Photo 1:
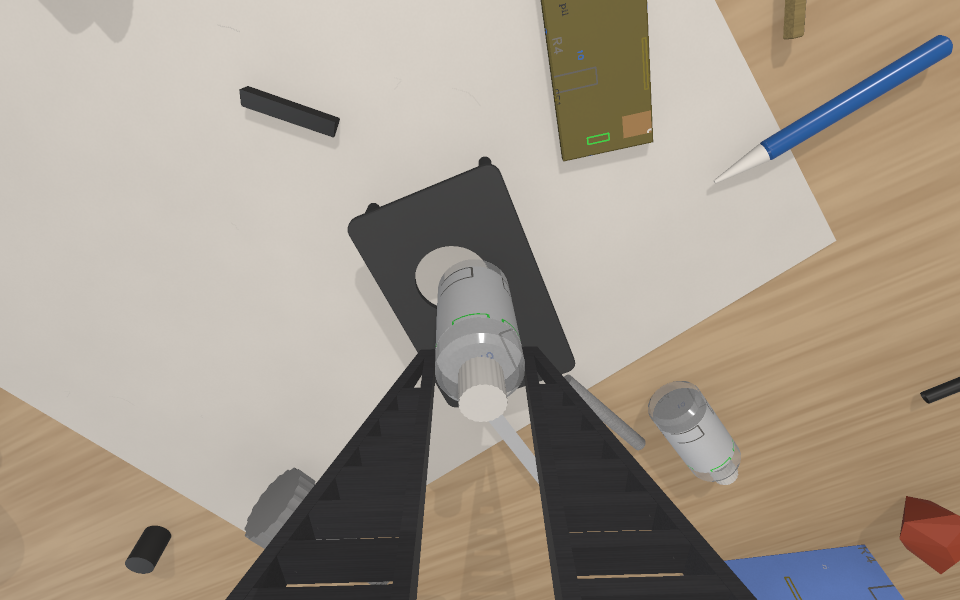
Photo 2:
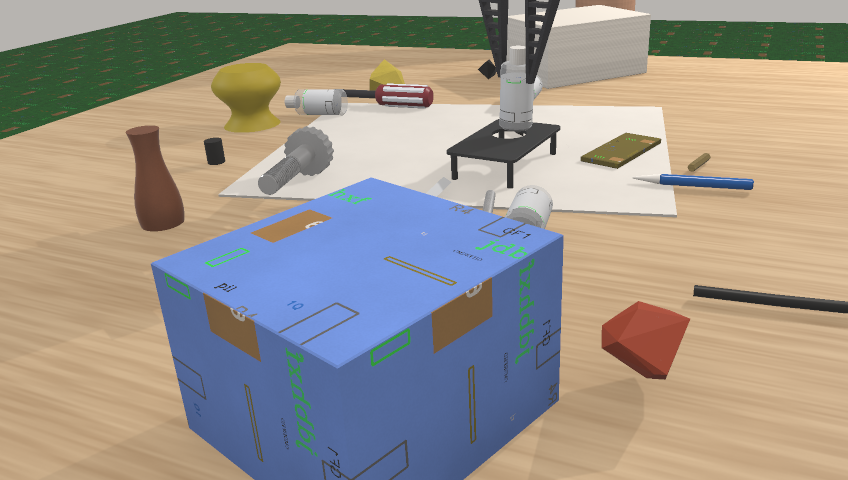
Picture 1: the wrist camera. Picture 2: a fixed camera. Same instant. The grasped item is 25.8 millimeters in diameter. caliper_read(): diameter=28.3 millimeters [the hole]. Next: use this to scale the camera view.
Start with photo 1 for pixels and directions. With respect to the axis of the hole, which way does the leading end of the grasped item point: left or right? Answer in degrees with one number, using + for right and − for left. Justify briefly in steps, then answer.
Leading end at (473, 288)
50 mm back along its center line: (480, 373)
If it were straight, that would be at (474, 375)
The difference has a component of 6.2 px right
At about 3.54 px/mm, that's 6.2 / 3.54 = 1.8 mm
Its tail end leans asin(1.8 / 50) = 2° that way, so its leading end points left
Final answer: -2
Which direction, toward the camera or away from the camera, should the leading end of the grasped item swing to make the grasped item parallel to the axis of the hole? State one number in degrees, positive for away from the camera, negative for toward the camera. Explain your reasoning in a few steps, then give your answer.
If it were straight, the grasped item would be seen about 29° from end-on
It's seen about 29° from end-on
Its tail end leans 29 - 29 = 0°
Final answer: 0
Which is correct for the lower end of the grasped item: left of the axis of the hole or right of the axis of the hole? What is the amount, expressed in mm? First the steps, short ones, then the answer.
Leading end at (473, 288), hole at (452, 280)
Gap along the axis ≈ 6.6 mm
Pushed straight in, it lands at (473, 280)
Its miss has a component of 20.6 px right
Scale that way ≈ 2.66 px/mm
Offset = 20.6 / 2.66 = 7.7 mm
Final answer: Right, 7.7 mm
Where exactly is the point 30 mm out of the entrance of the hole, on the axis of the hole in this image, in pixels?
(449, 324)
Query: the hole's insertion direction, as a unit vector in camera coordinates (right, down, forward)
[-0.02, -0.51, 0.86]
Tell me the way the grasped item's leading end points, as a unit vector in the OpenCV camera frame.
[-0.05, -0.50, 0.87]
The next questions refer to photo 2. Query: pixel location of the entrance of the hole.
(509, 133)
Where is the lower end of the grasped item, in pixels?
(515, 127)
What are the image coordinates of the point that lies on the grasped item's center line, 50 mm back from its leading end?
(517, 64)
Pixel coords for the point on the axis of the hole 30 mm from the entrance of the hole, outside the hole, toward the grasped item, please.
(508, 96)
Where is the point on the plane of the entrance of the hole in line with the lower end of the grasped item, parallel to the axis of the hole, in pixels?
(515, 135)
